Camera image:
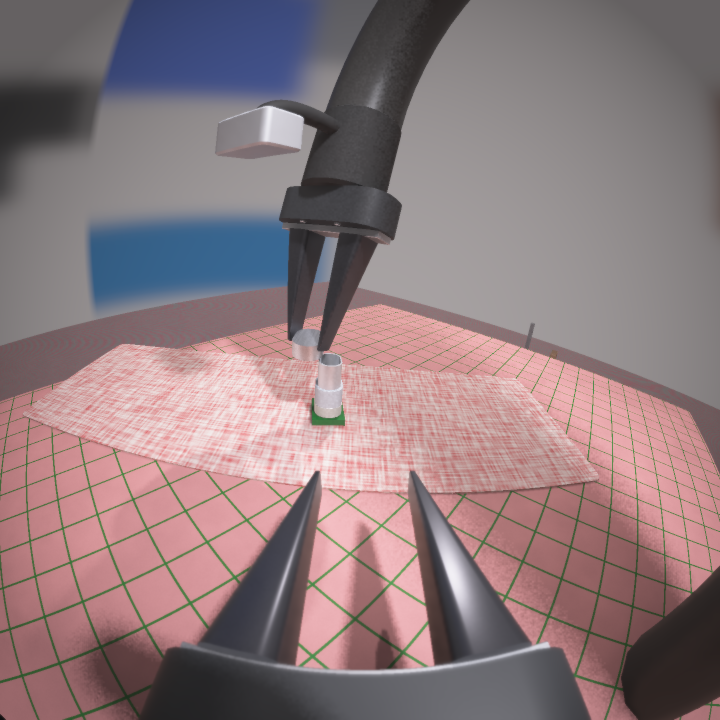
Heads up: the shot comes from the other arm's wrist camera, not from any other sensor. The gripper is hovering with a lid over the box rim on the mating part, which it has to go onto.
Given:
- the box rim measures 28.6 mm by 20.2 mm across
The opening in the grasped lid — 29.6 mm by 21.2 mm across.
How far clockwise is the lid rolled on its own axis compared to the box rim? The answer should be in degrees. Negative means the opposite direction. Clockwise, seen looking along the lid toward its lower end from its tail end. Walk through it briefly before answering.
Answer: Across its lower end, its midline runs from (294, 349) to (323, 353)
Matched to the box rim, that would run from (293, 350) to (323, 351)
So it's rolled about 12° clockwise
So: +12

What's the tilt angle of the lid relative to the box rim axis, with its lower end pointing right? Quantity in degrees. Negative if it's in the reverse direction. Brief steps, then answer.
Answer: Lower end at (308, 351)
10 mm back along its center line: (308, 341)
If it were straight, that would be at (308, 340)
The difference has a component of 0.1 px right
At about 1.17 px/mm, that's 0.1 / 1.17 = 0.1 mm
Its tail end leans asin(0.1 / 10) = 1° that way, so its lower end points left
So: -1

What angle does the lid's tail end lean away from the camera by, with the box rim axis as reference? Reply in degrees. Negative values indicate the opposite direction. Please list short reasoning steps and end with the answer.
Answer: If it were straight, the lid would be seen about 68° from end-on
It's seen about 62° from end-on
Its tail end leans 68 - 62 = 6° toward the camera, so its lower end points away from the camera
So: -6

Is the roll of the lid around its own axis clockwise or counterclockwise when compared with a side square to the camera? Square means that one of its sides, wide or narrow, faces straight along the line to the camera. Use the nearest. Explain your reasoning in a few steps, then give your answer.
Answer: Across its lower end, its midline runs from (294, 349) to (323, 353)
Square to the camera, that would run from (293, 350) to (323, 351)
So it's rolled about 12° clockwise
So: Clockwise

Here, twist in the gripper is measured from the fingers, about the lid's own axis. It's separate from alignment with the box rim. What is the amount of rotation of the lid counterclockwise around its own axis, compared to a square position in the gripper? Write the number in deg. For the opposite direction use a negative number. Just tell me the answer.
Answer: +27

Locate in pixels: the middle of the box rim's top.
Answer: (330, 359)

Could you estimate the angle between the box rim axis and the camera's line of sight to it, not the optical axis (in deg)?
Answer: 66°

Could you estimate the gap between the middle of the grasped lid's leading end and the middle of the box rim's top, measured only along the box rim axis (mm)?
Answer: 6.4 mm

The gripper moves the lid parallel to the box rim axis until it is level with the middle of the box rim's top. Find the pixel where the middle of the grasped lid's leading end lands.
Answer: (308, 358)

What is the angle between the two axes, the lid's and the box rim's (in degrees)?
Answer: 6°
